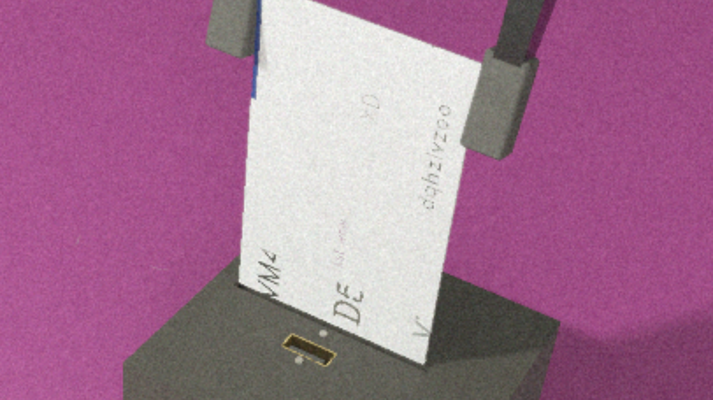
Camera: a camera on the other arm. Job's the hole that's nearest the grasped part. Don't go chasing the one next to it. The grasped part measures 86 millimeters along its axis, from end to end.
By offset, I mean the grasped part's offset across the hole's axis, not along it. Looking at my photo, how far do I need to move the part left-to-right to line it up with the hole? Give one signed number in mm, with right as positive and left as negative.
+0.7 mm

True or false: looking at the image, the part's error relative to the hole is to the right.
False

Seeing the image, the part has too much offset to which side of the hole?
The left
